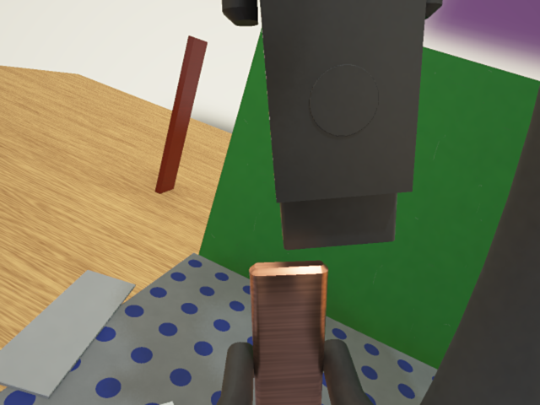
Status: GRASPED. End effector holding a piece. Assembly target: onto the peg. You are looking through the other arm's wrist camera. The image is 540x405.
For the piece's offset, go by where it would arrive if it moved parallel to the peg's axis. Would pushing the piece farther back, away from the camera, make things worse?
Yes
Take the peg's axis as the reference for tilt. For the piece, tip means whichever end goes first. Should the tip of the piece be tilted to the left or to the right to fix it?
The tip should be tilted to the left.
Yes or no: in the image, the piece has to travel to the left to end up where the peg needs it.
Yes
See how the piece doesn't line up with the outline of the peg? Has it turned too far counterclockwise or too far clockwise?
clockwise
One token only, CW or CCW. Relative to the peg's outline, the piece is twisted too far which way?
CW
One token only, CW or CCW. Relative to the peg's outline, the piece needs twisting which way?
CCW
